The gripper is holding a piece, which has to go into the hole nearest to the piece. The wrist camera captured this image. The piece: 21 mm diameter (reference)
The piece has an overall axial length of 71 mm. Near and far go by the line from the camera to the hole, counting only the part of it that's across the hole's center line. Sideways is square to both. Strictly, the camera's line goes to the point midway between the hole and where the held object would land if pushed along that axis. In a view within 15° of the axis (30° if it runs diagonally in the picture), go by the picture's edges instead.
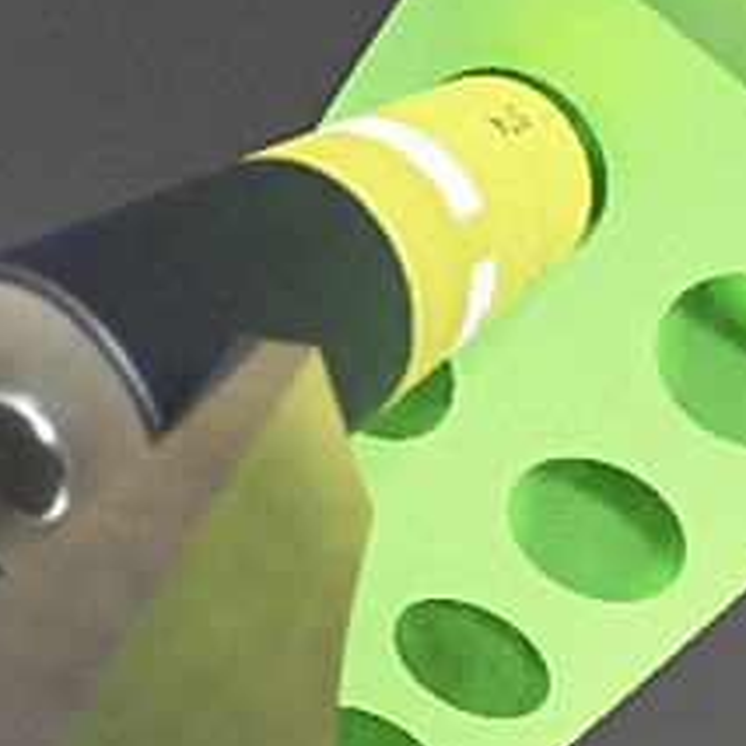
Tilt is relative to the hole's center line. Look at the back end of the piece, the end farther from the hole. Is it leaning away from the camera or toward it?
Toward it

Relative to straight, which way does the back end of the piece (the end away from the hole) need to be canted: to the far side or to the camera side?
Far side

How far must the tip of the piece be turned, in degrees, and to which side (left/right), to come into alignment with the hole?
8 degrees, left

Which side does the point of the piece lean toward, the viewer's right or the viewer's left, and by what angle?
The viewer's right, 8°

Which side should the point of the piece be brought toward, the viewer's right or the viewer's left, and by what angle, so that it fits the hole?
The viewer's left, 8°
